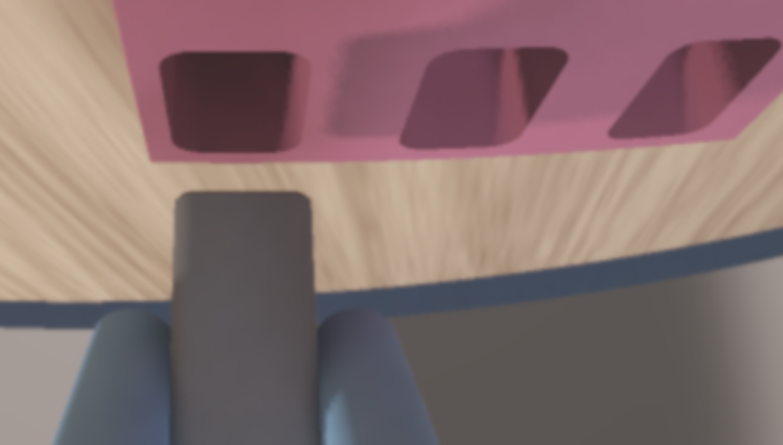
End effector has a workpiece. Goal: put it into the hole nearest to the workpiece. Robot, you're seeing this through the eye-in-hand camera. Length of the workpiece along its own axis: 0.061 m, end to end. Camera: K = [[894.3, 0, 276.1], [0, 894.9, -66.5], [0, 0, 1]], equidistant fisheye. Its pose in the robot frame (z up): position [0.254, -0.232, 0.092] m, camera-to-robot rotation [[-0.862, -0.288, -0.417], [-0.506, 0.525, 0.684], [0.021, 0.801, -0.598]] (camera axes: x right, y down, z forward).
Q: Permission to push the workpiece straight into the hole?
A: Yes. It's lined up and straight, so guide it straight in.
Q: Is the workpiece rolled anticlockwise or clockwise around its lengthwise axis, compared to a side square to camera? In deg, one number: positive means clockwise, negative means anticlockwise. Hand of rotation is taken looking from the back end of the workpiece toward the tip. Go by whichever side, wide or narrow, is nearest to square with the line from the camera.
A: 0
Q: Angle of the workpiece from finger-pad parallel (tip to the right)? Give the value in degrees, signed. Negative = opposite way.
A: 0
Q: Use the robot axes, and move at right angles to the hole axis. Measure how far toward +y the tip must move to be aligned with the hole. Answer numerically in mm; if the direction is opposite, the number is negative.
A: +2
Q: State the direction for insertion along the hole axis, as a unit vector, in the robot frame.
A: [0.00, 0.00, -1.00]
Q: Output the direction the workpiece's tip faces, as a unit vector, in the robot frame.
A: [0.00, 0.00, -1.00]
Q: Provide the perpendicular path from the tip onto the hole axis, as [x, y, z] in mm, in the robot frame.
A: [0.4, 1.6, 0.0]
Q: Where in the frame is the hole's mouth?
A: [235, 108]
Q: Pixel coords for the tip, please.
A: [243, 227]
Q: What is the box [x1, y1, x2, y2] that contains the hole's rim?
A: [159, 50, 311, 153]
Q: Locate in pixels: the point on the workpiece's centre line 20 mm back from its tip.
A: [244, 348]
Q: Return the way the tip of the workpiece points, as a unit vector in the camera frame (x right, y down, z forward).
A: [-0.02, -0.80, 0.60]
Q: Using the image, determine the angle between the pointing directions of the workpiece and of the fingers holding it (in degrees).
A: 53
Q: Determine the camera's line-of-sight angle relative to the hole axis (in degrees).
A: 64
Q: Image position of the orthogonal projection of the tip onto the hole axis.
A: [236, 229]
